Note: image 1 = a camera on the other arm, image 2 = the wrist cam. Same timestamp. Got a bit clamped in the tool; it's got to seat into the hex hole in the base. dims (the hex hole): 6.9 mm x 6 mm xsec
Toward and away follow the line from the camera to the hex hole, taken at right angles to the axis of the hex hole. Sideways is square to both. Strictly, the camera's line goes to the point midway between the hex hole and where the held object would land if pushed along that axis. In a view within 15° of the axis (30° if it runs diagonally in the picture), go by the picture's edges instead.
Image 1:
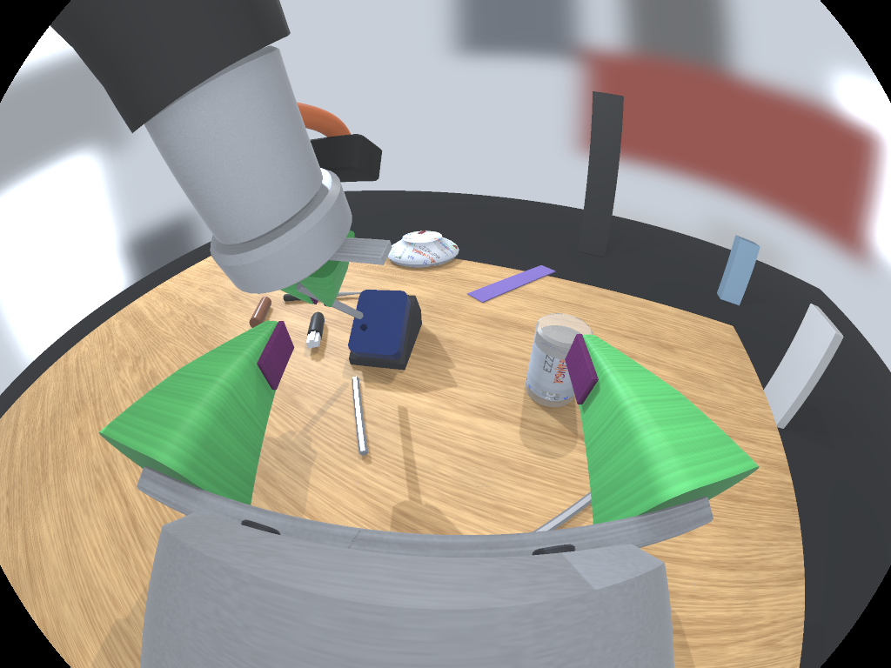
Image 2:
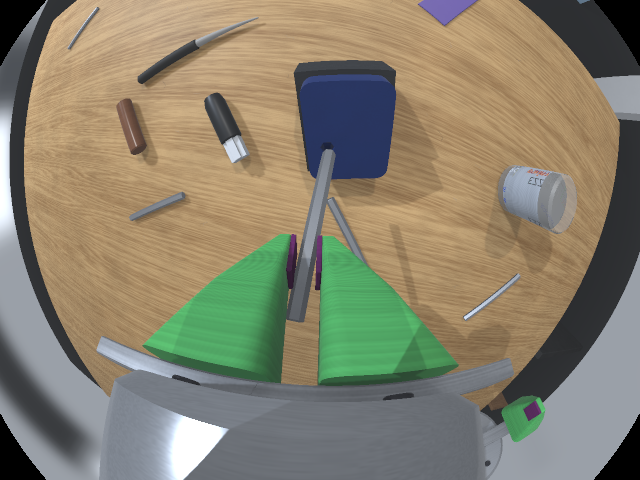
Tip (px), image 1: (360, 316)
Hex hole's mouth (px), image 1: (363, 327)
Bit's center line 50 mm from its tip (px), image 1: (321, 297)
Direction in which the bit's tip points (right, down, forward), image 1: [0.29, 0.20, 0.94]
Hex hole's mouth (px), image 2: (327, 147)
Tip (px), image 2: (329, 153)
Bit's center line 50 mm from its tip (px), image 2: (307, 254)
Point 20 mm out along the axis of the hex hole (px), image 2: (328, 170)
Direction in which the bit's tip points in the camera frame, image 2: [0.17, -0.89, 0.41]
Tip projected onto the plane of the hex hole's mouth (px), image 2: (328, 139)
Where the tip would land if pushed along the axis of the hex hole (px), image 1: (365, 322)
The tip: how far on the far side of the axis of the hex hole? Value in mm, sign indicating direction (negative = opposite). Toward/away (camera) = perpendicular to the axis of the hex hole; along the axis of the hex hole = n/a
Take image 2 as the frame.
-4.8
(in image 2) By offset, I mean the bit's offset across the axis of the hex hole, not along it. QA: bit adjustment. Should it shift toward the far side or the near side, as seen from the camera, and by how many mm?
Far side, 4.8 mm
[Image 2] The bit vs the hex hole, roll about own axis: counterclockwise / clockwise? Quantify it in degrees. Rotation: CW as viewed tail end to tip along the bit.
Clockwise, 7 deg
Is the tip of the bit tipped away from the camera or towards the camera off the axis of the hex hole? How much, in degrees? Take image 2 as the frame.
Towards, 10 deg
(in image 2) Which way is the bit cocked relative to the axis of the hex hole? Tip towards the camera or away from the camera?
Towards
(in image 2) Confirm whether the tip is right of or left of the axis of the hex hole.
Right
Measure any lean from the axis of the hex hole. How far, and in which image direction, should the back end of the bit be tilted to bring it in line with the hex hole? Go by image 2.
10° to the right
